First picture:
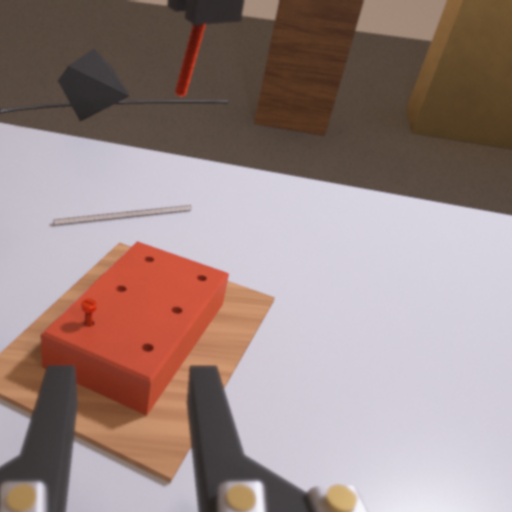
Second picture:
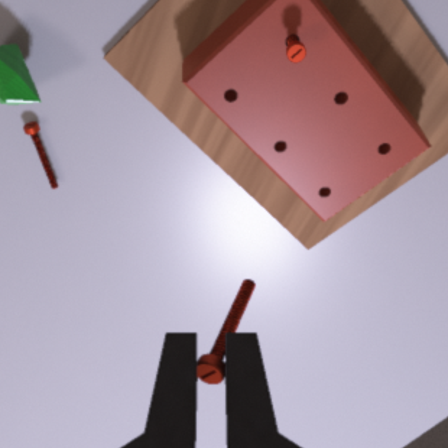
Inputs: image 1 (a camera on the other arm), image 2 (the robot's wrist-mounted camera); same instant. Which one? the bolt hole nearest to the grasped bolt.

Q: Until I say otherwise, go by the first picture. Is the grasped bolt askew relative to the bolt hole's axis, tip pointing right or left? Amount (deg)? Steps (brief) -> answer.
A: Tip at (180, 93)
10 mm back along its center line: (189, 58)
If it were straight, that would be at (184, 52)
The difference has a component of 5.4 px right
At about 4.08 px/mm, that's 5.4 / 4.08 = 1.3 mm
Its back end leans asin(1.3 / 10) = 7° that way, so its tip points left
=> 7° left

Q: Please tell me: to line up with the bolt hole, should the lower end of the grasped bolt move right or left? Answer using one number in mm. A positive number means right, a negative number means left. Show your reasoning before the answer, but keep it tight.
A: Tip at (180, 93), bolt hole at (147, 347)
Gap along the axis ≈ 90.3 mm
Pushed straight in, it lands at (151, 347)
Its miss has a component of 3.3 px right
Scale that way ≈ 2.77 px/mm
Offset = 3.3 / 2.77 = 1.2 mm
=> -1.2

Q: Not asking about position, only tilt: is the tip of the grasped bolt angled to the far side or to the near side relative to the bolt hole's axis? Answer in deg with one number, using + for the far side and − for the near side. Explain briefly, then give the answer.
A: If it were straight, the grasped bolt would be seen about 72° from end-on
It's seen about 54° from end-on
Its back end leans 72 - 54 = 18° to the near side, so its tip points to the far side
=> +18
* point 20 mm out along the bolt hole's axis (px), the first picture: (152, 304)
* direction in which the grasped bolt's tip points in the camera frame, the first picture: [-0.16, 0.51, 0.84]
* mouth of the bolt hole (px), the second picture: (230, 95)
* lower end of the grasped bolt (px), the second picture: (249, 283)
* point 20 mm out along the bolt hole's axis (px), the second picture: (233, 124)
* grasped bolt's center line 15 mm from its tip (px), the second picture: (227, 331)
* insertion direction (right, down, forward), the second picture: [-0.02, -0.64, 0.77]
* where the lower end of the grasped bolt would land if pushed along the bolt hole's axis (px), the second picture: (230, 99)
